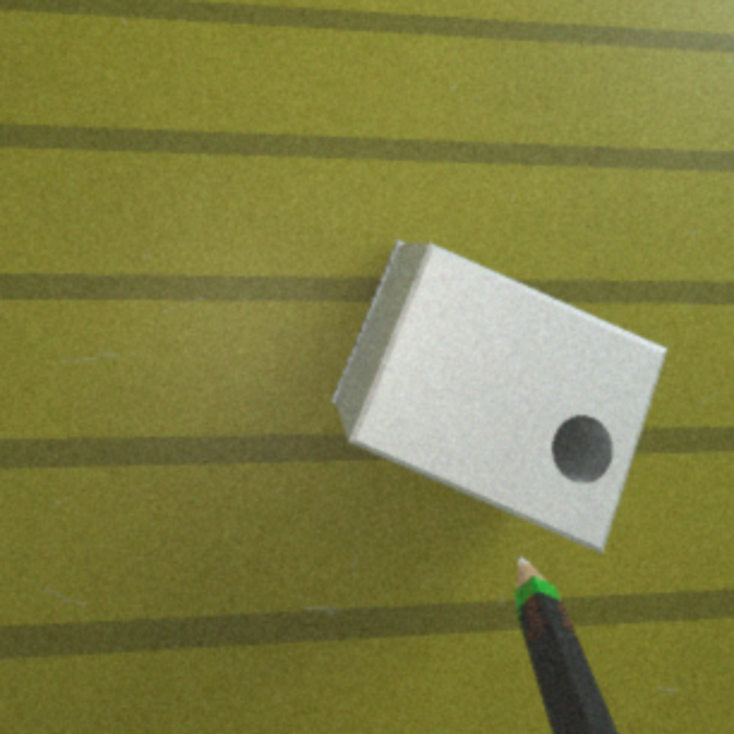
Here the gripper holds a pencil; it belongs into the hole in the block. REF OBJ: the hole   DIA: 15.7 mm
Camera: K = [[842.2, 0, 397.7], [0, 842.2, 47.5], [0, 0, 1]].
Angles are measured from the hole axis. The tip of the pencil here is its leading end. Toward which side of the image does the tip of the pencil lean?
Right

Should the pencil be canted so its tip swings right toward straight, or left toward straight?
Left

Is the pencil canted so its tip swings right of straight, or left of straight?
Right

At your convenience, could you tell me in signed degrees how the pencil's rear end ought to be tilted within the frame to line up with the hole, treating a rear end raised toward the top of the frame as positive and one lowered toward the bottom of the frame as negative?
+2°

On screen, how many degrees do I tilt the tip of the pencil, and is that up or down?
2°, down

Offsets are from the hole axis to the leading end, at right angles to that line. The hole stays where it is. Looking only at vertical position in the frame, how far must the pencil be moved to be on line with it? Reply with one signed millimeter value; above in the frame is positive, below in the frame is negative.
+19.4 mm

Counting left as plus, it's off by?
19.7 mm
